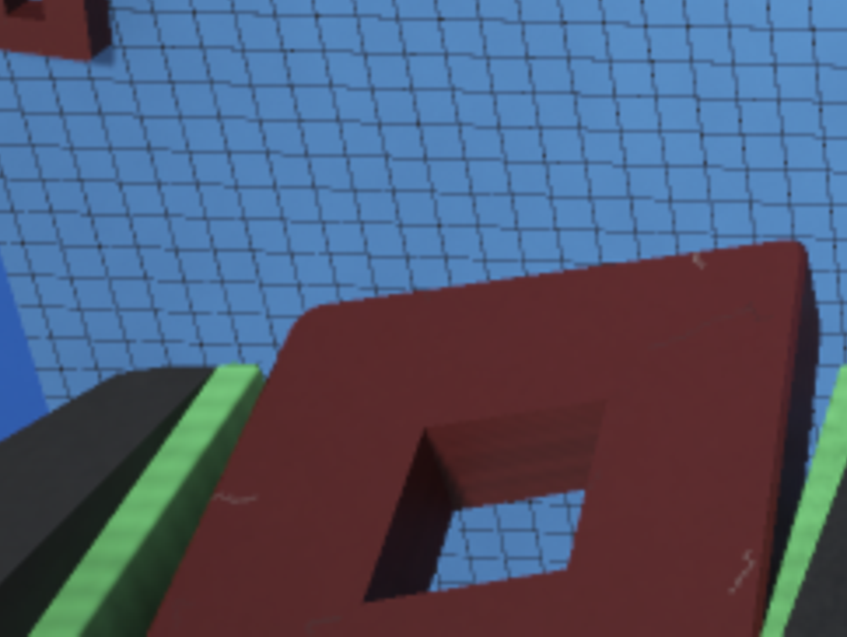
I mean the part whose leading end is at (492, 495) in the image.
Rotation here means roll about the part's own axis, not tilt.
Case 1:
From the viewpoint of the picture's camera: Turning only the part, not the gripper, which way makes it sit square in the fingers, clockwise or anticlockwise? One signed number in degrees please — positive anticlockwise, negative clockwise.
-10.3
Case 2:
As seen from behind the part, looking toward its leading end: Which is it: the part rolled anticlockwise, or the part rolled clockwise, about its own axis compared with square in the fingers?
Clockwise
